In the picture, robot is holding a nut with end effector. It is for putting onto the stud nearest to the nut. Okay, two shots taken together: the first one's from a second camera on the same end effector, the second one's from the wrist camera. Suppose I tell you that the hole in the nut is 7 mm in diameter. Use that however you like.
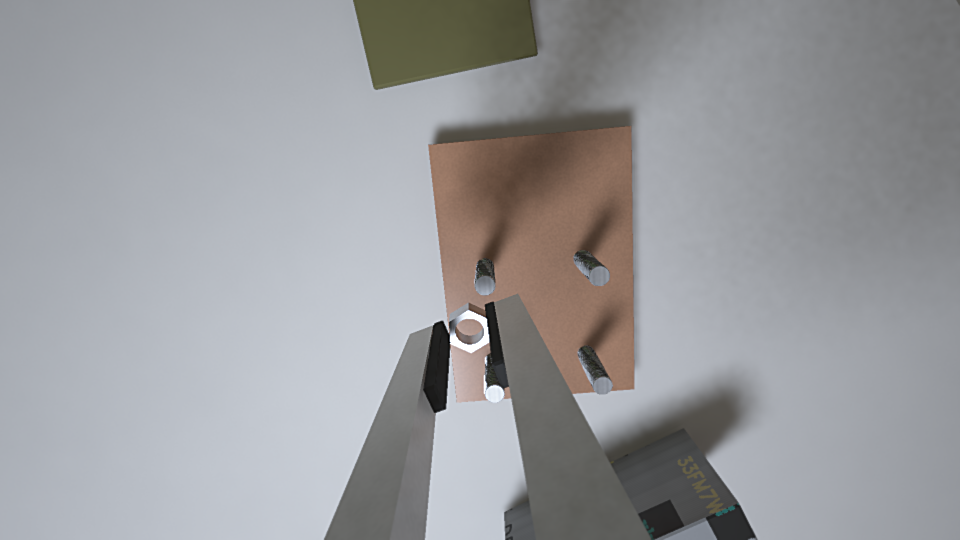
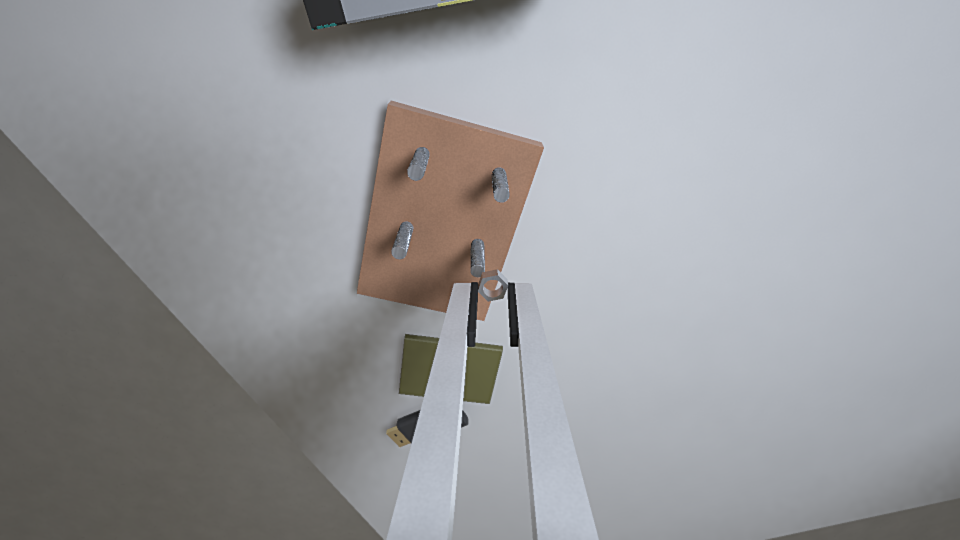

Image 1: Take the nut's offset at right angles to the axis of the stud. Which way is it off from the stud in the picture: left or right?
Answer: Left
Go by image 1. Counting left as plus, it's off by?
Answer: 3.3 mm
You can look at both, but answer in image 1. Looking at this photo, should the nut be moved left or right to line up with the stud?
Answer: It should be moved right.
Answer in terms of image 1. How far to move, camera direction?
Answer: 5.8 mm toward the camera.
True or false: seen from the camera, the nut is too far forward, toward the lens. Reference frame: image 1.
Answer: False
